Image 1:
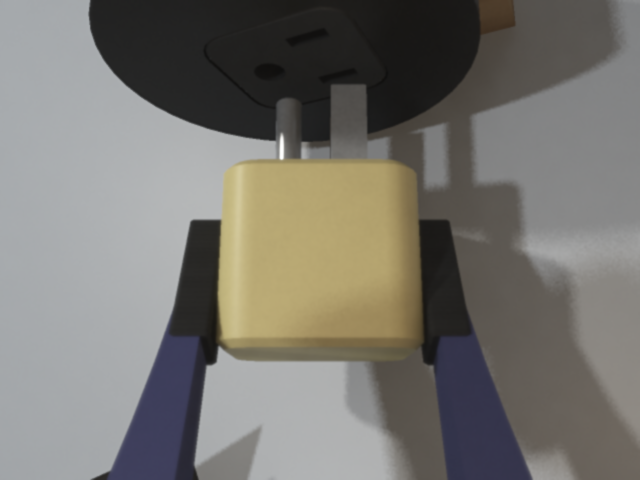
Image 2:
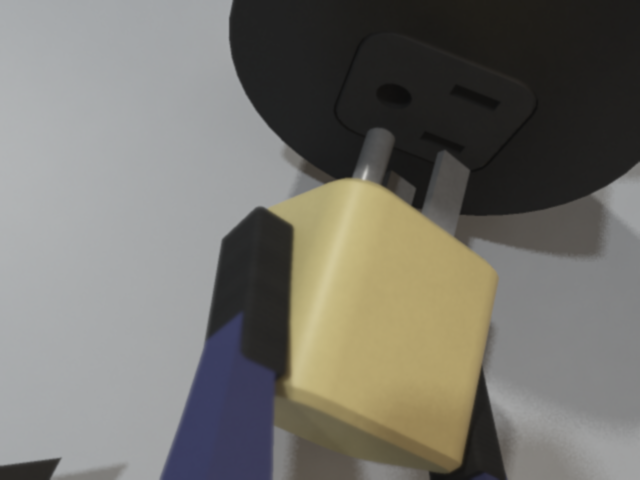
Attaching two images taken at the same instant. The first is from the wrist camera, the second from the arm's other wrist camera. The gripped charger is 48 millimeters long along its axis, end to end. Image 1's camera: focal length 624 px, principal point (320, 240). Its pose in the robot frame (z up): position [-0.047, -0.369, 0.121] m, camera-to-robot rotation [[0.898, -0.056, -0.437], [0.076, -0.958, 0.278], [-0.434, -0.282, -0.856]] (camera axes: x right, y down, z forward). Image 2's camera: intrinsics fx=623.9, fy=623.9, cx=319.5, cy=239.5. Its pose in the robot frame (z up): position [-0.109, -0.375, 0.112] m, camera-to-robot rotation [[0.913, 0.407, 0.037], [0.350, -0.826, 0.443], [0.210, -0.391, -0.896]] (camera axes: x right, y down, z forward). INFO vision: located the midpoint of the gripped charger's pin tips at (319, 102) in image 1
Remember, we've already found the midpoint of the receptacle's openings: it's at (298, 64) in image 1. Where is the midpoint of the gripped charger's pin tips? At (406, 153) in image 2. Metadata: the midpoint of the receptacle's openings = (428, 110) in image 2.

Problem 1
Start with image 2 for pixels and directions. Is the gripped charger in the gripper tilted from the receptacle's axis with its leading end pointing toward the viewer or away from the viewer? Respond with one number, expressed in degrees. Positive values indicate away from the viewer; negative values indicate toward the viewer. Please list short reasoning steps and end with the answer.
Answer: If it were straight, the gripped charger would be seen about 54° from end-on
It's seen about 56° from end-on
Its rear end leans 56 - 54 = 2° away from the viewer, so its leading end points toward the viewer
Answer: -2
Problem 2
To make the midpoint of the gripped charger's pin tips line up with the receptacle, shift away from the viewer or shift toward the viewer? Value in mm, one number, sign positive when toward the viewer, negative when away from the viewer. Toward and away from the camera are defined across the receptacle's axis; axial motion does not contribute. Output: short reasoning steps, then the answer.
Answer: Image 2: leading end at (406, 153), receptacle at (428, 110)
Image 1: leading end at (319, 102), receptacle at (298, 64)
Let g be the gap along the axis, d the offset away from image 2's camera, and s the offset to the right in image 2
s ≈ -1.5 mm
In image 2 it looks 7.9 mm out along the axis: 0.77 g + 0.64 d + 0.01 s = 7.9
In image 1 it looks 4.4 mm across the axis (right is positive): 0.63 d + 0.77 s = 4.4
Solving: g = 3.0 mm, d = 8.8 mm
Answer: 8.8
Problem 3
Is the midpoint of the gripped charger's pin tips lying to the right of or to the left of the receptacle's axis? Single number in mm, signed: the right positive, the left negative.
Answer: -1.5
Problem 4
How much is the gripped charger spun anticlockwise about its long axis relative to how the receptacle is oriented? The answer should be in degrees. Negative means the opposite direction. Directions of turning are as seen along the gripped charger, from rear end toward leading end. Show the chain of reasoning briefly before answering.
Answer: Across its leading end, its midline runs from (371, 127) to (438, 178)
Matched to the receptacle, that would run from (361, 136) to (450, 171)
So it's rolled about 26° clockwise
Answer: -26
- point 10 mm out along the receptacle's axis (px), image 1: (296, 114)
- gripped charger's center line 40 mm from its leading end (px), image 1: (319, 310)
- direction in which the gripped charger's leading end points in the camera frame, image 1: [0.00, -0.96, 0.27]
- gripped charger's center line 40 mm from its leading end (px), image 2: (339, 379)
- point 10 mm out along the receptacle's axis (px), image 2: (414, 160)
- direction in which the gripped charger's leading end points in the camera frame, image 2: [0.30, -0.86, 0.40]
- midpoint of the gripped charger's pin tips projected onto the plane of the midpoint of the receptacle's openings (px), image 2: (410, 140)
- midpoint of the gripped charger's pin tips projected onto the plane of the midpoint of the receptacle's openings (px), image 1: (320, 88)
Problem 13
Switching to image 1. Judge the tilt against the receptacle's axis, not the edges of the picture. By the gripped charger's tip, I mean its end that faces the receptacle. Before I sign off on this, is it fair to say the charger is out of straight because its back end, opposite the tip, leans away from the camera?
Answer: Yes
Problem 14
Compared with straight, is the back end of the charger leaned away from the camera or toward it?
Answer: Away from the camera
